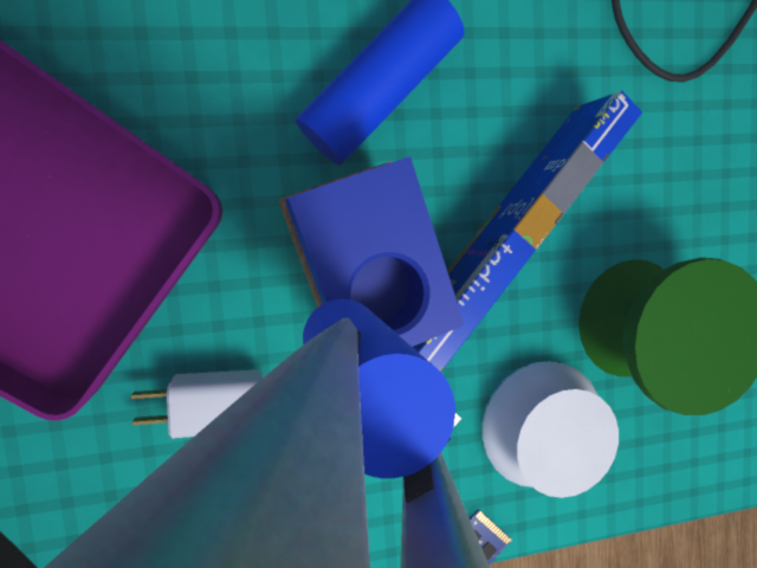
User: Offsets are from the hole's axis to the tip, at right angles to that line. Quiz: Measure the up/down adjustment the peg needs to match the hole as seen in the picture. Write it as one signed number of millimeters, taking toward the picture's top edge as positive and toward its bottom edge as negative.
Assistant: +15.3 mm

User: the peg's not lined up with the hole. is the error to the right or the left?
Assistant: to the left

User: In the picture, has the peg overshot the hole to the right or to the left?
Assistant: It has overshot to the left.
